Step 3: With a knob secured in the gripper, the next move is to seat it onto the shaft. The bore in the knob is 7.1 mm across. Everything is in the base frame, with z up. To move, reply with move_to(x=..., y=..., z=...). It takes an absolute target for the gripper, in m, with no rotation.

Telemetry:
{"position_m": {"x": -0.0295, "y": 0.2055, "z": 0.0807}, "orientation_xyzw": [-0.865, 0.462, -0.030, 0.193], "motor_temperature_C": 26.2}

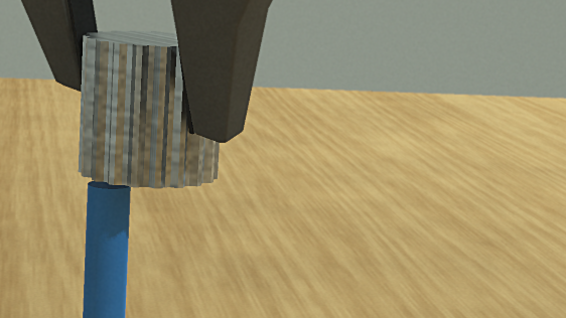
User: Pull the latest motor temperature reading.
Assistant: 26.2 C
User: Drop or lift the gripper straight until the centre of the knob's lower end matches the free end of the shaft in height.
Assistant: move_to(x=-0.0295, y=0.2055, z=0.0791)
